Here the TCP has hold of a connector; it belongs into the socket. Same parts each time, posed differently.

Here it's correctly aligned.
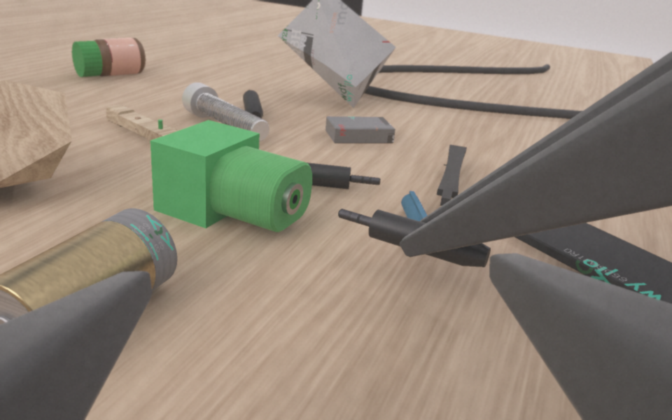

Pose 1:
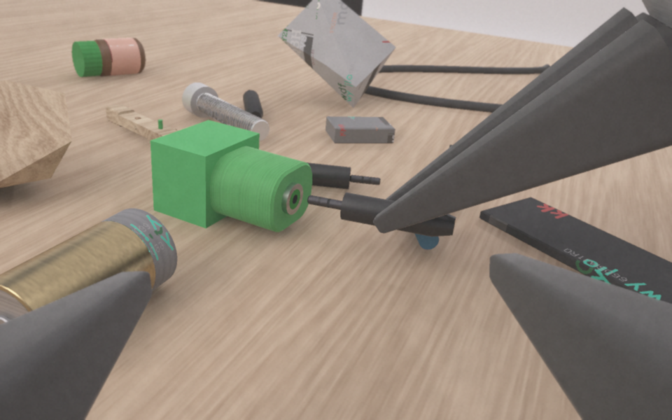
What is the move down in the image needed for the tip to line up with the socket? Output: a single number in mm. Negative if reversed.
1.5
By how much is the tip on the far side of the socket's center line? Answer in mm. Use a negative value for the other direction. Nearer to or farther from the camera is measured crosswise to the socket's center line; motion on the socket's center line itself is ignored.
2.5
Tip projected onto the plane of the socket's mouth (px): (298, 196)
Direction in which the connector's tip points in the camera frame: [-0.96, -0.18, 0.23]
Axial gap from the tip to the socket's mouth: 4.1 mm

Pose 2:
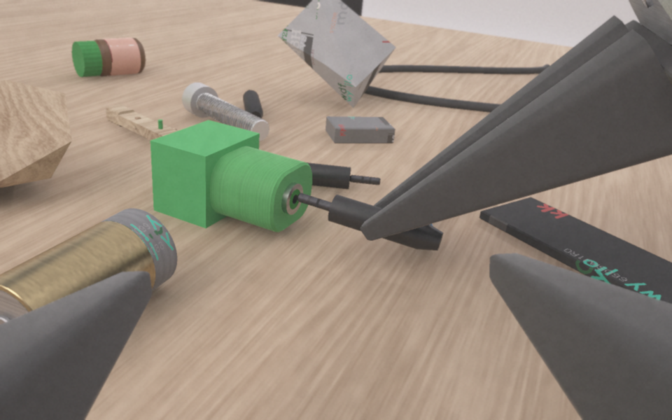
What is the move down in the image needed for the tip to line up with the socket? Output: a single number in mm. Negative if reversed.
1.3
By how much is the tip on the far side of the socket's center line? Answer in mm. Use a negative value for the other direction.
-0.7
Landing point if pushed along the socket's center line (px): (295, 195)
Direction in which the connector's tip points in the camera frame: [-0.93, -0.29, 0.24]
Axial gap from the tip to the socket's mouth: 1.5 mm
